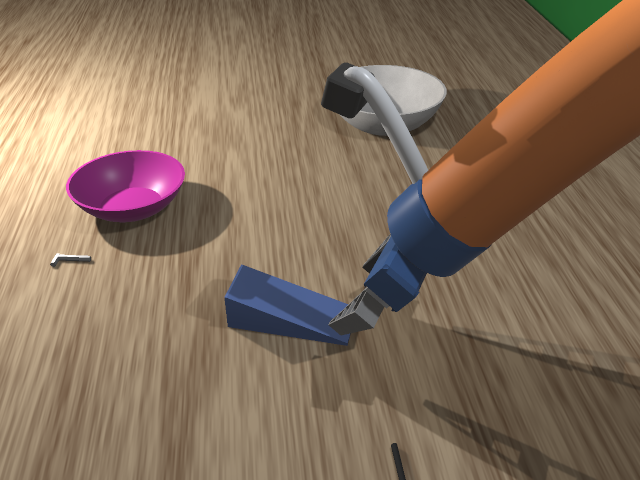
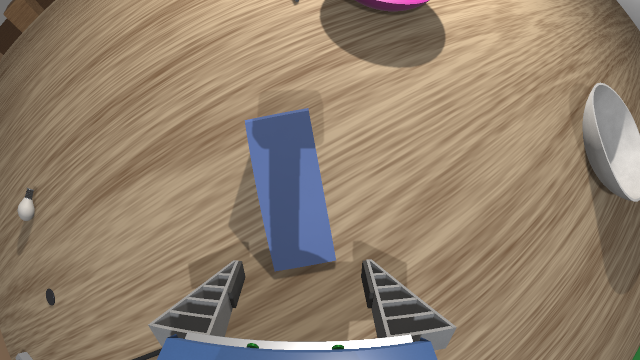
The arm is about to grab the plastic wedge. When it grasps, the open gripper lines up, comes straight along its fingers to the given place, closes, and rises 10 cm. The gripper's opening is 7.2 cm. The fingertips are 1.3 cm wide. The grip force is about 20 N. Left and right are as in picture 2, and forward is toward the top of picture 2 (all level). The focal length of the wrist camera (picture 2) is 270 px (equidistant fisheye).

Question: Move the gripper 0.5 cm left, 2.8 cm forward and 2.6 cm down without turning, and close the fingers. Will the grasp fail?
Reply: No.

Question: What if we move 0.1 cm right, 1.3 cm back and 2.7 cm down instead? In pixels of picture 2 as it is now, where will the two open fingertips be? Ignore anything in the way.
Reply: [255, 284] and [356, 283]

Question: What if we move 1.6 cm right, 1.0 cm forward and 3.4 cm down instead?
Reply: [277, 253] and [375, 251]

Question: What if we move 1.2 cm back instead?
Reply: [244, 288] and [361, 288]

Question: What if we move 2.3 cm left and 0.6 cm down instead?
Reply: [213, 265] and [323, 268]
